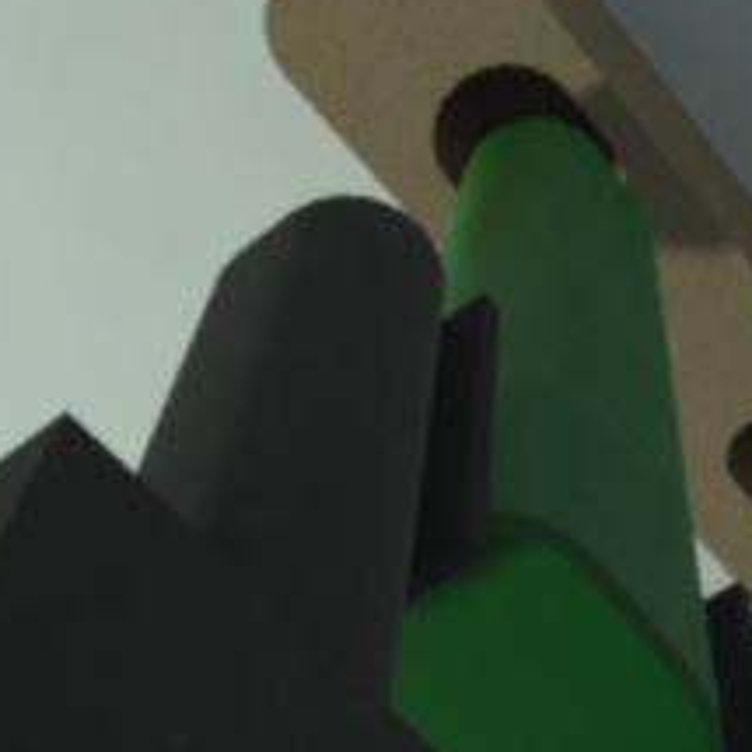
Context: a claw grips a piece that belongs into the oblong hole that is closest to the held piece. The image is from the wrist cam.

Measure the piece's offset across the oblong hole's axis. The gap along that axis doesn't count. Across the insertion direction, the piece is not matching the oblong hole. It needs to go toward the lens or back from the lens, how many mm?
Toward the lens, 5 mm.

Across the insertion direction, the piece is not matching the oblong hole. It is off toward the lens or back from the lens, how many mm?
Back from the lens, 5 mm.

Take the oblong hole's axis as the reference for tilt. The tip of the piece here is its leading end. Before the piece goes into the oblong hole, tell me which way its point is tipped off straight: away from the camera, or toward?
Away

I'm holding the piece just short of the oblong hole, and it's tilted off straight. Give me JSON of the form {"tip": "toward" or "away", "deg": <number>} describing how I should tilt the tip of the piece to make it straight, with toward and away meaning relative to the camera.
{"tip": "toward", "deg": 7}

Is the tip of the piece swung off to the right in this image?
Yes.

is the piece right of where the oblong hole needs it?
yes

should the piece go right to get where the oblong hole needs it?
no
